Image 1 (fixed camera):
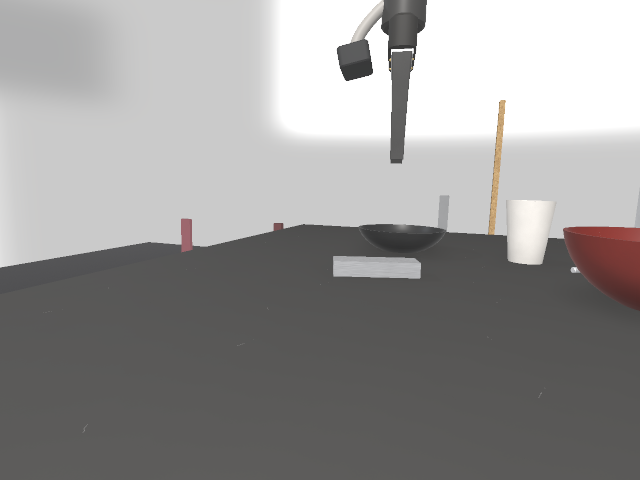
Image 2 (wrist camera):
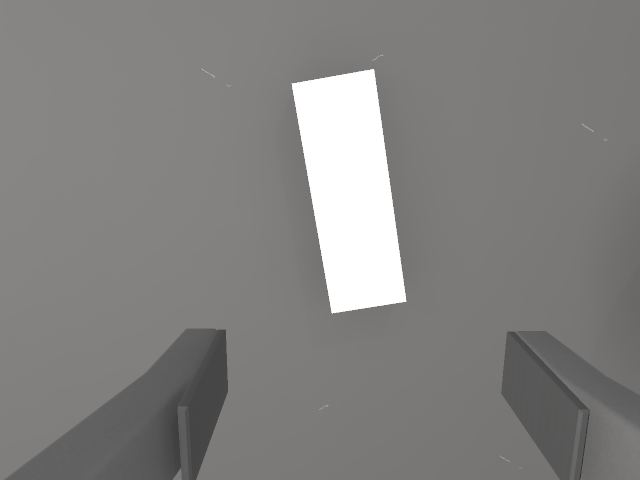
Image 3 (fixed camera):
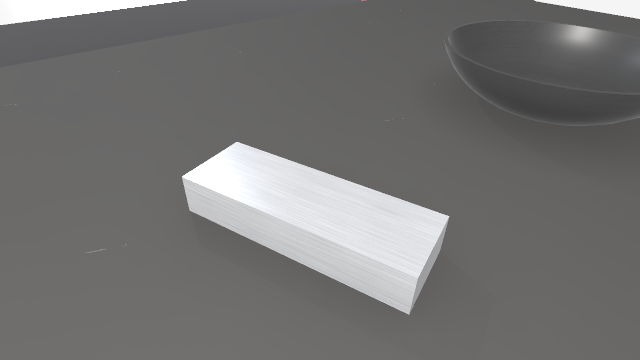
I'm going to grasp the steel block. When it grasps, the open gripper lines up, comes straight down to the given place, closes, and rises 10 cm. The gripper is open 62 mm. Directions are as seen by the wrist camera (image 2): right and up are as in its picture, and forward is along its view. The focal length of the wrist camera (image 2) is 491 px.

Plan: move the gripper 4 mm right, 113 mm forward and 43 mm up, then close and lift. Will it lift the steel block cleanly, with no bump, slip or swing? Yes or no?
No

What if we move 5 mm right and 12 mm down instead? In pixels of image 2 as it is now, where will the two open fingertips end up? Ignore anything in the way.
(248, 411) and (524, 413)

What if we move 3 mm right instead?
(241, 360) and (517, 362)
